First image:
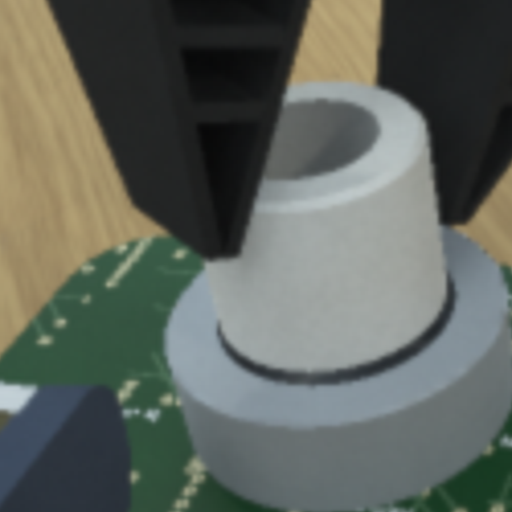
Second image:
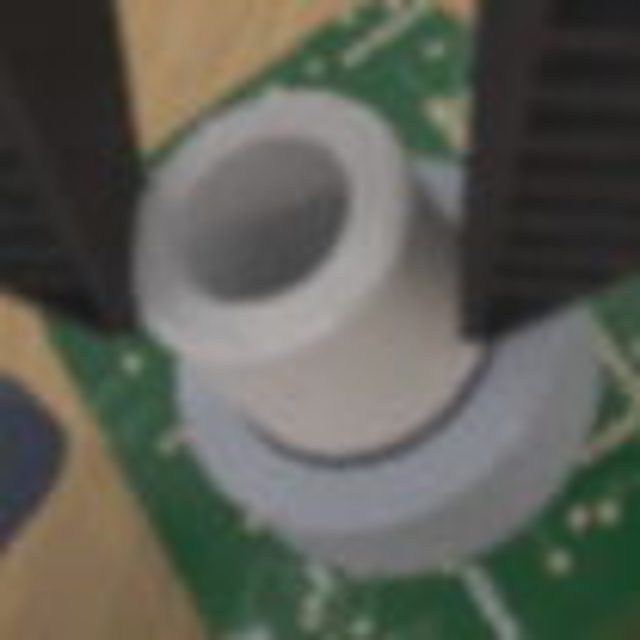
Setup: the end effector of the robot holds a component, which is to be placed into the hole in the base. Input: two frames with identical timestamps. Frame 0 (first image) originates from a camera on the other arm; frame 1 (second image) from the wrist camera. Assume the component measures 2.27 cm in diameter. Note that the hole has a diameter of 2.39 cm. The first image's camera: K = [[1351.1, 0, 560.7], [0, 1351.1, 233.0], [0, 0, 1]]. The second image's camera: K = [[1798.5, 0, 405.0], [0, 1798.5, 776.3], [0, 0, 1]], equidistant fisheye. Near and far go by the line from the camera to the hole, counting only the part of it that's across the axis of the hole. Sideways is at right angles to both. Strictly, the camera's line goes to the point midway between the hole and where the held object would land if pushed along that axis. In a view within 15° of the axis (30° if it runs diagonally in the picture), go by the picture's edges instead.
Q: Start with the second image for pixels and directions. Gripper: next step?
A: It's lined up and straight, so guide it straight in.
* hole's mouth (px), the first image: (337, 306)
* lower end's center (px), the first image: (333, 296)
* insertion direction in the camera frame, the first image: [0.06, 0.82, 0.57]
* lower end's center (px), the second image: (356, 325)
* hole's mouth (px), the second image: (362, 334)
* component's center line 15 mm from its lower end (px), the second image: (280, 240)
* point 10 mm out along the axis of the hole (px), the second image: (313, 280)
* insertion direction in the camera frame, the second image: [0.35, 0.21, 0.91]
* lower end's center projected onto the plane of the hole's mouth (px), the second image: (361, 331)
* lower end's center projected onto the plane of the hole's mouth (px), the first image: (335, 305)

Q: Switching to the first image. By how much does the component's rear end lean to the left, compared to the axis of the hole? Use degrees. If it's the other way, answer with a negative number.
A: 0
